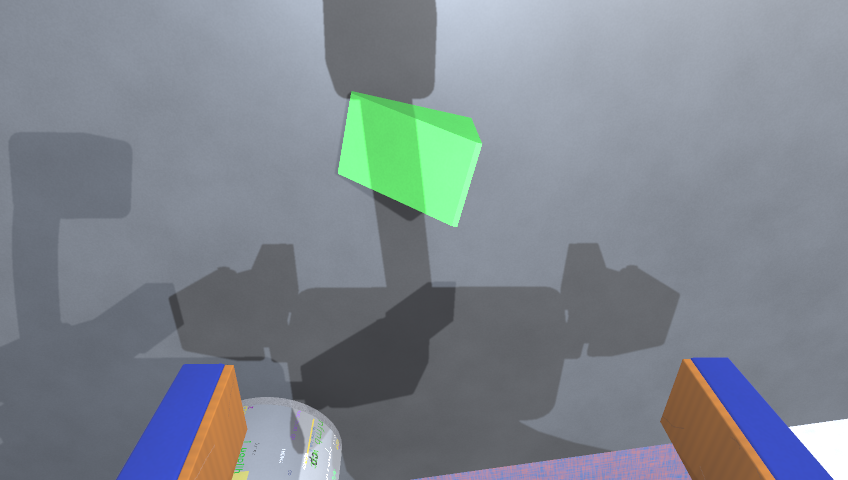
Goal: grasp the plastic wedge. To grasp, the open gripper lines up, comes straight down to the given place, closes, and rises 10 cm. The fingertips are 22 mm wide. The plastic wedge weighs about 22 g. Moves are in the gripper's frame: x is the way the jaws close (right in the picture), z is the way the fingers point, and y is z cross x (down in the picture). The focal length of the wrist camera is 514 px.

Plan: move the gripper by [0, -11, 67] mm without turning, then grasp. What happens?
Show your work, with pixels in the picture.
Open fingertips: [287, 225] and [590, 225]
Their height above the table: 36 mm
Way in: clear.
Between the pads: nothing. They close 6 mm short of it.
Answer: The fingers miss it, and close on air.
